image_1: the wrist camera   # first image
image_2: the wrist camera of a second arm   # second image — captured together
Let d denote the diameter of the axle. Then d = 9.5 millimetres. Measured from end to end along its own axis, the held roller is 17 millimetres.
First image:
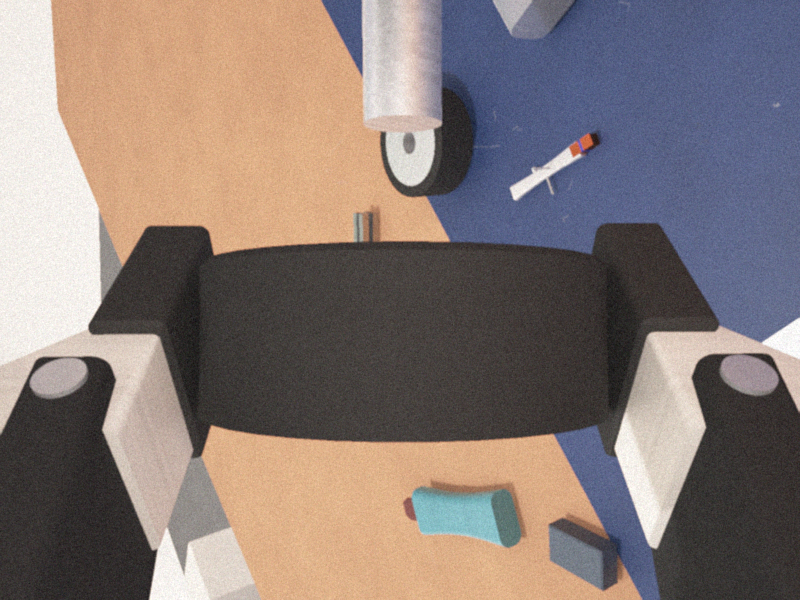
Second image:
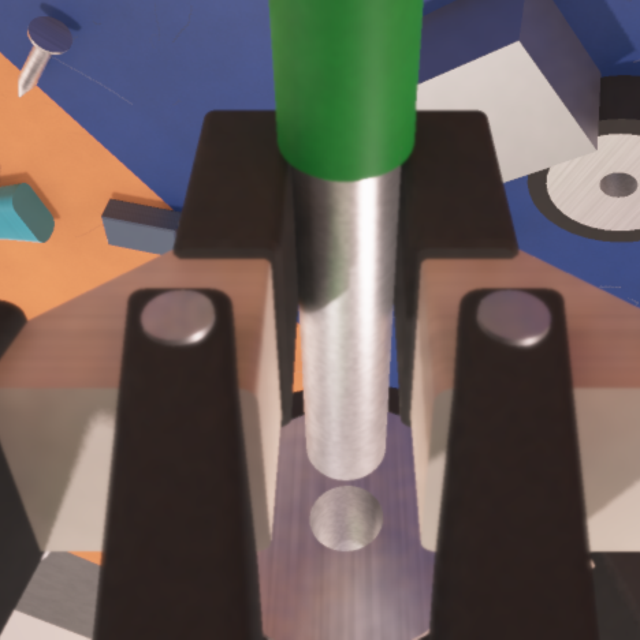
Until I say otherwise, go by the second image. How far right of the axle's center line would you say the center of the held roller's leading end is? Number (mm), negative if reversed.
0

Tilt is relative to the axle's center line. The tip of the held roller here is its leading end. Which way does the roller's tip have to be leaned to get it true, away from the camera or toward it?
Toward

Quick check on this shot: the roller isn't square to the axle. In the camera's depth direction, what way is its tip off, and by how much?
Away from the camera, 3.5°

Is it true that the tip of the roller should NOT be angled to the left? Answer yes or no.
yes

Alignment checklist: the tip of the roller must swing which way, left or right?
right
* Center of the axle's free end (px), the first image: (402, 124)
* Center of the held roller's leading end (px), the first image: (403, 265)
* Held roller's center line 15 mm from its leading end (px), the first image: (403, 388)
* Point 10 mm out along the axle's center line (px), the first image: (402, 207)
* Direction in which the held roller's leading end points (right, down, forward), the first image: [0.00, -1.00, 0.04]
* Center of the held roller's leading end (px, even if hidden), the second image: (346, 517)
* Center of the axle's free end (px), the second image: (345, 445)
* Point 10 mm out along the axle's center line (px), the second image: (345, 488)
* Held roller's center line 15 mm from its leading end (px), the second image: (351, 575)
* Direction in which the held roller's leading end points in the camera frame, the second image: [-0.05, -0.76, -0.64]
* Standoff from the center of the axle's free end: 17 mm
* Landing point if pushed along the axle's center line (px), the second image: (346, 445)
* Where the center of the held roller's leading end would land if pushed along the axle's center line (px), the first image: (402, 123)
